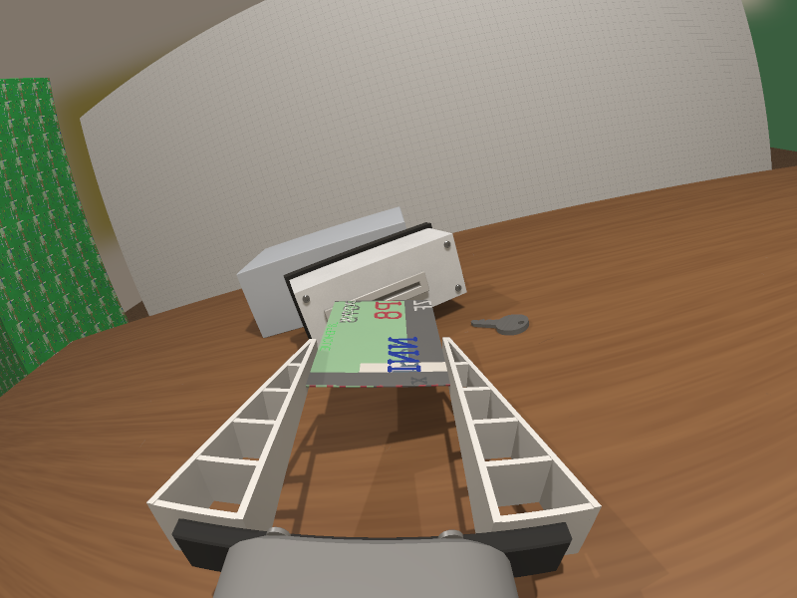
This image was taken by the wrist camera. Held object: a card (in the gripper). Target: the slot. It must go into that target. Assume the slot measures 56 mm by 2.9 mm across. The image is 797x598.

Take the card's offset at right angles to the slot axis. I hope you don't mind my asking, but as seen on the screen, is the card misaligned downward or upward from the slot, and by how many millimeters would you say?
Upward, 4 mm

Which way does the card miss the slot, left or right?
left

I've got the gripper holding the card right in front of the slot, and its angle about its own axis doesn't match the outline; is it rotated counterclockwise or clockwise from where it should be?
It's rotated 15° clockwise from where it should be.

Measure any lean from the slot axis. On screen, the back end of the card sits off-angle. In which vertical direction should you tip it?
Up

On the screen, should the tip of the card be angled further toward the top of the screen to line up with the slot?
No

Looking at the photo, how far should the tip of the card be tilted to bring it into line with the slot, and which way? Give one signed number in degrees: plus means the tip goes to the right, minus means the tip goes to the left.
-19°

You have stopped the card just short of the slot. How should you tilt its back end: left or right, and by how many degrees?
Right, 19°

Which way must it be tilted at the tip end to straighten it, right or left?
left
